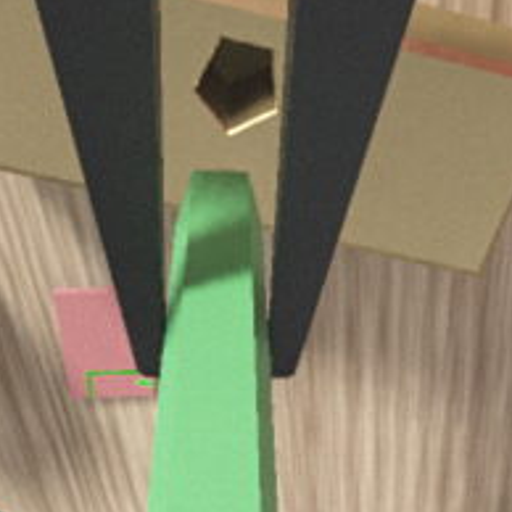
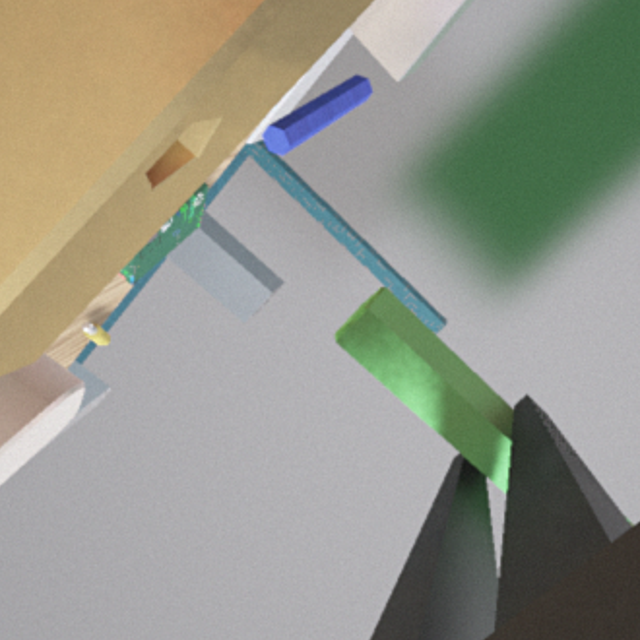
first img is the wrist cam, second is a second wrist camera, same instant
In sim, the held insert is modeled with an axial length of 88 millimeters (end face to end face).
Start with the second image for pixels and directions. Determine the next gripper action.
Twist the held insert 12° clockwise, as seen from its tail end. Move the held insert 0.0087 m toward the camera. Then guide it straight in.
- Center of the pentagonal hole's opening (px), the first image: (238, 85)
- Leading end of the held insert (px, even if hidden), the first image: (219, 208)
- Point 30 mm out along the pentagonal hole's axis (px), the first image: (239, 142)
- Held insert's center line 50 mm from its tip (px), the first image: (216, 366)
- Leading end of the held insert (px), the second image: (355, 313)
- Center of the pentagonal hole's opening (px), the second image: (182, 153)
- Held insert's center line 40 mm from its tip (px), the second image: (500, 447)
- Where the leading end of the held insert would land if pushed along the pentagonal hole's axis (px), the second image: (192, 163)
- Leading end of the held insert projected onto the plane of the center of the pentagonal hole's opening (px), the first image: (221, 132)
